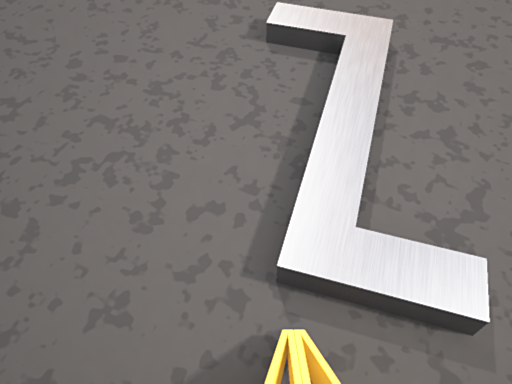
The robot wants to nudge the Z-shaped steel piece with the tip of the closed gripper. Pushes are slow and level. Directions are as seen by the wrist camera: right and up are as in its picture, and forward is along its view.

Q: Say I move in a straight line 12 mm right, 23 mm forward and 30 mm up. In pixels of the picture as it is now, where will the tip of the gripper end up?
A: (324, 223)

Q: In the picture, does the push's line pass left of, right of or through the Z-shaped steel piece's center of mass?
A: Through it

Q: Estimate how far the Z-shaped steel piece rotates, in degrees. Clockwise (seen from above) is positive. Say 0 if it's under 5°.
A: 0
